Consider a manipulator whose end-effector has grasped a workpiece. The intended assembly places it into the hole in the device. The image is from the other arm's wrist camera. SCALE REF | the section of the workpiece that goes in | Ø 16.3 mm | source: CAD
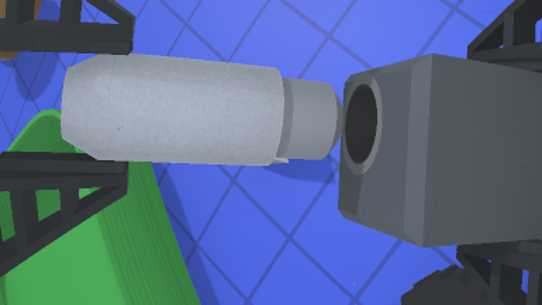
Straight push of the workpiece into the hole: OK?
Not yet. Swing the workpiece's rear end 3° to the far side, pivoting on its tip. Shift the workpiece 4.8 mm to the near side. Then push it straight in.

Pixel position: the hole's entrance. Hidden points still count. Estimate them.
[360, 123]

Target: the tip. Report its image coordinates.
[331, 121]

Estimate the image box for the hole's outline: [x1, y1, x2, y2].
[345, 83, 377, 164]

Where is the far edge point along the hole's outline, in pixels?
[345, 122]

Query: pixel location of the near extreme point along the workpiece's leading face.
[342, 122]

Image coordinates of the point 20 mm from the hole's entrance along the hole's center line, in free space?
[265, 117]

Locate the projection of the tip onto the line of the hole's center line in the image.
[339, 122]

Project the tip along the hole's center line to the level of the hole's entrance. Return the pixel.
[351, 123]
